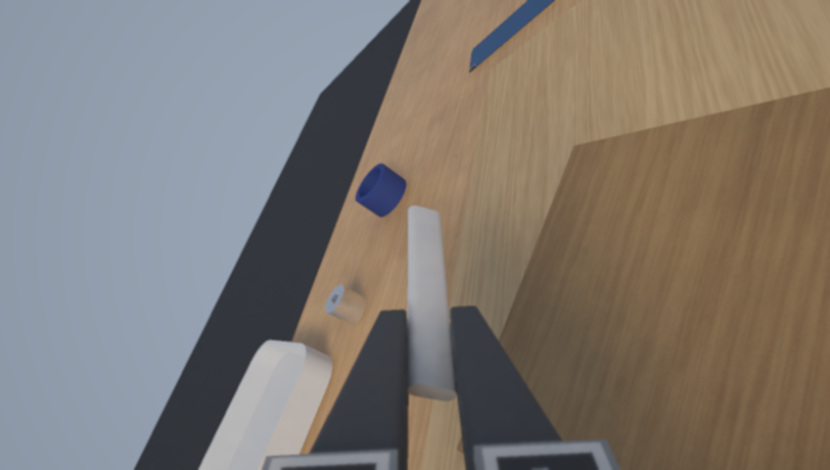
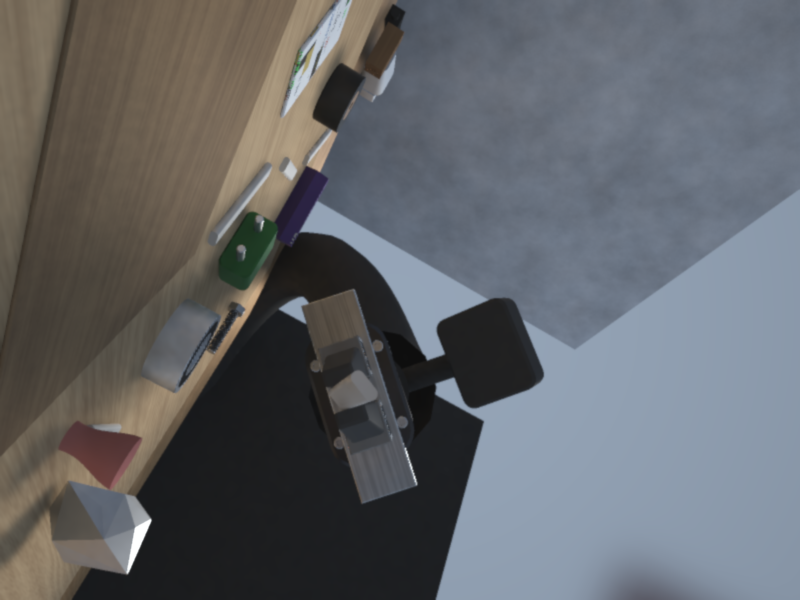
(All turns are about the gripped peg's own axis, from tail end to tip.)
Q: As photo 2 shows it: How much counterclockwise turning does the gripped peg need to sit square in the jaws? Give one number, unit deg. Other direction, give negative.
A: -20.8
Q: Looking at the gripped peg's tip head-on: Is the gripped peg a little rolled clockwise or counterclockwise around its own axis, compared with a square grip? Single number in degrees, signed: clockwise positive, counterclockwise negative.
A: -20.8
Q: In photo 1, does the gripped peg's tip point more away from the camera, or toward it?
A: away
